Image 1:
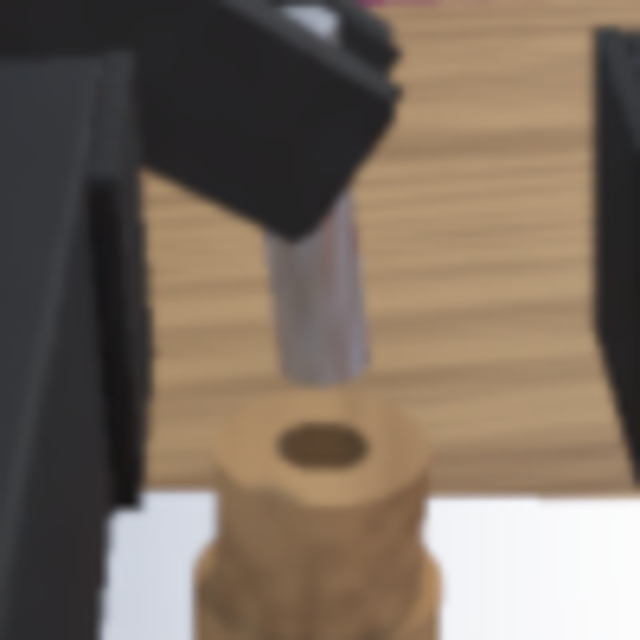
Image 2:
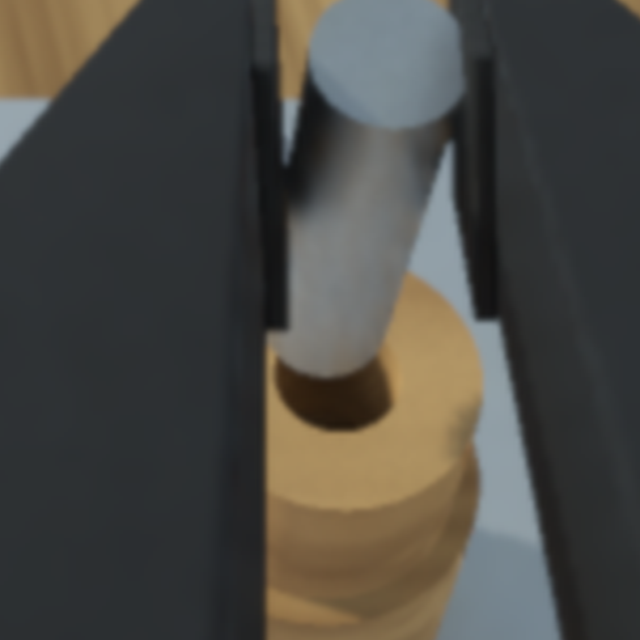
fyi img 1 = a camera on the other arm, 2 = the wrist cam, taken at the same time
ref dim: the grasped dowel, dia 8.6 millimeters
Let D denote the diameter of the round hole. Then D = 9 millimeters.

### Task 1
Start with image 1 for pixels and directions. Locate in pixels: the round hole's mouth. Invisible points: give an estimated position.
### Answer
(322, 446)
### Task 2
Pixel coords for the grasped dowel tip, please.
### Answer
(324, 363)
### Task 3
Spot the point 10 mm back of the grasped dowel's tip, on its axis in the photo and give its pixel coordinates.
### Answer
(314, 269)
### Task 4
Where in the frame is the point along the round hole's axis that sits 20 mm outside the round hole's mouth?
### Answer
(328, 260)
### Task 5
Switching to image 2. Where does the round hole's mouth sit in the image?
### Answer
(337, 375)
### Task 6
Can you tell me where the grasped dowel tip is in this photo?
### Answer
(324, 316)
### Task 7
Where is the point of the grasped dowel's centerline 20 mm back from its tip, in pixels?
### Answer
(358, 180)
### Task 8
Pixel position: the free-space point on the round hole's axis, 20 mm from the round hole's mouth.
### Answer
(367, 219)
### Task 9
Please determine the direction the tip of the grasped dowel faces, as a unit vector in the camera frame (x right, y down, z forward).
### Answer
[-0.08, 0.45, 0.89]
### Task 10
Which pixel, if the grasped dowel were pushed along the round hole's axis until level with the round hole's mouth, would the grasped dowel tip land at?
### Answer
(314, 375)
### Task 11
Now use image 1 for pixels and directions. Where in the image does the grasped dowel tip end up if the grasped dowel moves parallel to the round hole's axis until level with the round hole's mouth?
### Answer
(322, 437)
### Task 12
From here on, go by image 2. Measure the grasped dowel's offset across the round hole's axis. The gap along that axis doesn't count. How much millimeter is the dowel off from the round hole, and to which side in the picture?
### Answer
1.6 mm to the left
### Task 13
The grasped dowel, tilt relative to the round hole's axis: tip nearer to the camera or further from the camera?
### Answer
Further
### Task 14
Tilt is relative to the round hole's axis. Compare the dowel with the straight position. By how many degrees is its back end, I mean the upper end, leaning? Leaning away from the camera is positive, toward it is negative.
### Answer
-7°
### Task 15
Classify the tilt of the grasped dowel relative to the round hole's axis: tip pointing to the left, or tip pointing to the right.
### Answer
Left
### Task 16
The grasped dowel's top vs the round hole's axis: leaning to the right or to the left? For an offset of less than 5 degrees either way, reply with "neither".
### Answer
neither
